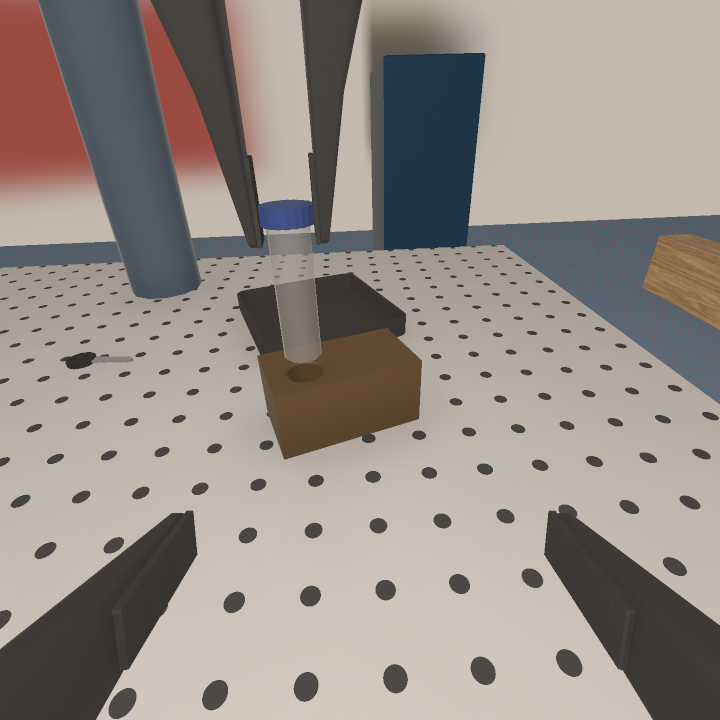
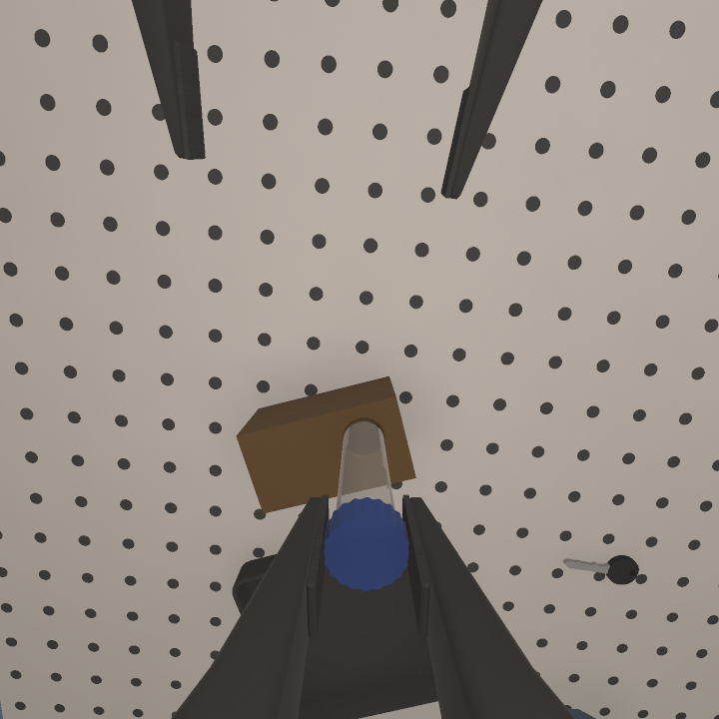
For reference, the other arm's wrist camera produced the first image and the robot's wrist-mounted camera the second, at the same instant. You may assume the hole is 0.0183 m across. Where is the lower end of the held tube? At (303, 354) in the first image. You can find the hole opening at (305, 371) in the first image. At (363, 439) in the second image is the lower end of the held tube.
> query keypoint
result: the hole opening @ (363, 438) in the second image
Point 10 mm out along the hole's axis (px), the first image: (303, 353)
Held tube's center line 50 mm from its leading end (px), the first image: (290, 249)
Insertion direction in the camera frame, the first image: [0.03, 0.86, 0.51]
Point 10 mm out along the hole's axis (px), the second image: (364, 447)
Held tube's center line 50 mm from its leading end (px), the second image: (365, 510)
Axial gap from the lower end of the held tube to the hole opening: 12.1 mm
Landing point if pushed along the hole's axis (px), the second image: (363, 428)
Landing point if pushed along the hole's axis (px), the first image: (305, 376)

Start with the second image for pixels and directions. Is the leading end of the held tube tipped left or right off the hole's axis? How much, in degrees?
0 deg

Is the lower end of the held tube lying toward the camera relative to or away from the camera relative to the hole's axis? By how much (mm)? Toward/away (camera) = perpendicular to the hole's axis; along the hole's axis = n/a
Toward, 4.7 mm

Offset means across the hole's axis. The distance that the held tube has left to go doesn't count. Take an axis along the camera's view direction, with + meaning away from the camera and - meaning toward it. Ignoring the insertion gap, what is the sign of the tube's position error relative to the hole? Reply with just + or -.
-

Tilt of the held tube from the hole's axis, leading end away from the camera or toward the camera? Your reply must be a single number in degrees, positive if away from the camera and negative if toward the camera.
0

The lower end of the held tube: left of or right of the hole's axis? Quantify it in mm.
Left, 0.1 mm

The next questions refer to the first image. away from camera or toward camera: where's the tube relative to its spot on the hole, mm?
toward camera, 4.7 mm
